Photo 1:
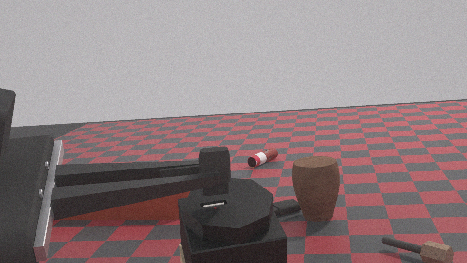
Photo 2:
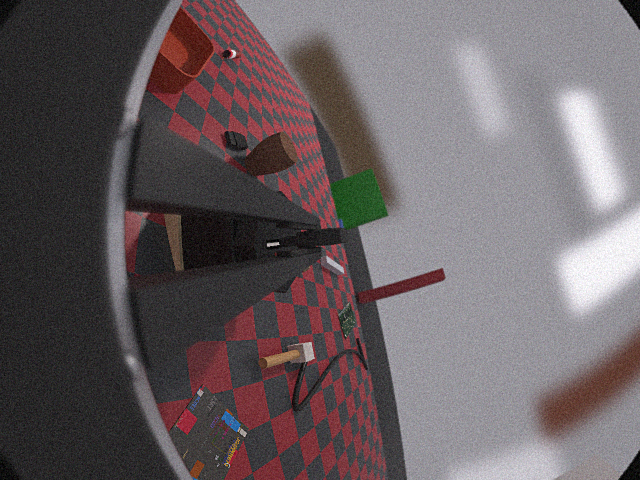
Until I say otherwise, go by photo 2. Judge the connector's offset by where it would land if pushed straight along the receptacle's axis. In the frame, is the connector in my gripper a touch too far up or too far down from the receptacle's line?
up
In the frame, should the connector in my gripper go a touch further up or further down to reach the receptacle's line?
down
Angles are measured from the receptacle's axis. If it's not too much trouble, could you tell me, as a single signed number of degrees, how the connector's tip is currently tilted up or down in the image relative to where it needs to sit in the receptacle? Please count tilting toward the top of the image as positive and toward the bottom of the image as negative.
-5.0°
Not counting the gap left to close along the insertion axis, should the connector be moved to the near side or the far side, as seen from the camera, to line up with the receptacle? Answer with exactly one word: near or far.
near
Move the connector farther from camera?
No
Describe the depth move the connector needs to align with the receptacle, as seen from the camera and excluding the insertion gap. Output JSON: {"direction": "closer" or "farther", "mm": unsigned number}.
{"direction": "closer", "mm": 1.9}
